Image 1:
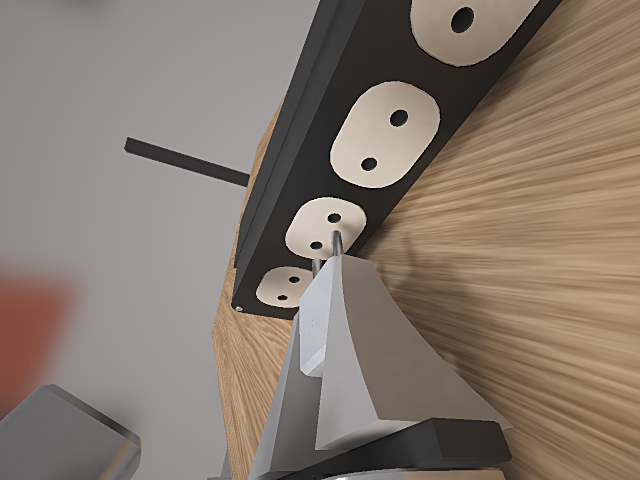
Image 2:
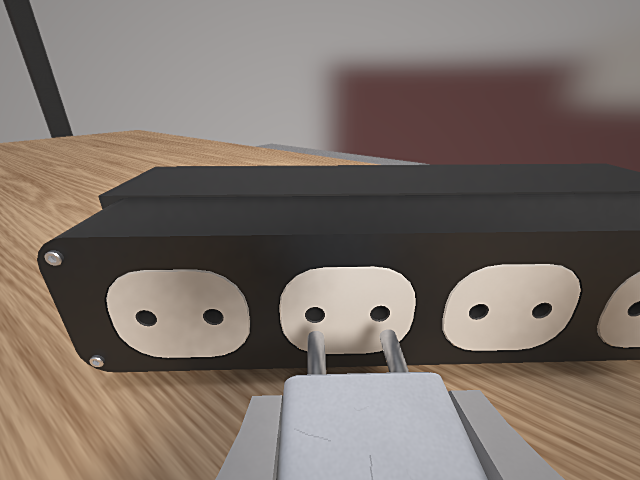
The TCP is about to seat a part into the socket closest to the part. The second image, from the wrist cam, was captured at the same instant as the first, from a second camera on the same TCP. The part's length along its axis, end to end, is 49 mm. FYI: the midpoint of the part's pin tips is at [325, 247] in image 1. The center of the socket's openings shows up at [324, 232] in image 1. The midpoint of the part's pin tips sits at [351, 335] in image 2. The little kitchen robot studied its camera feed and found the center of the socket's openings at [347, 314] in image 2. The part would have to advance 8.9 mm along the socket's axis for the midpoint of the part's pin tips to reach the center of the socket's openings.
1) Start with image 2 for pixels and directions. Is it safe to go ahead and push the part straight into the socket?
Yes. It's lined up and straight, so push it straight in.
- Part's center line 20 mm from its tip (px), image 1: [329, 286]
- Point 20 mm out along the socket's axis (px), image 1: [328, 268]
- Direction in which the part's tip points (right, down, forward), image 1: [-0.06, -0.74, 0.67]
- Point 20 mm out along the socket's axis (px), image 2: [356, 369]
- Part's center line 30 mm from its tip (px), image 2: [371, 452]
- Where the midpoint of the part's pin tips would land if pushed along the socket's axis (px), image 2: [347, 313]
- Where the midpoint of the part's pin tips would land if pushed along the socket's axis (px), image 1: [324, 232]
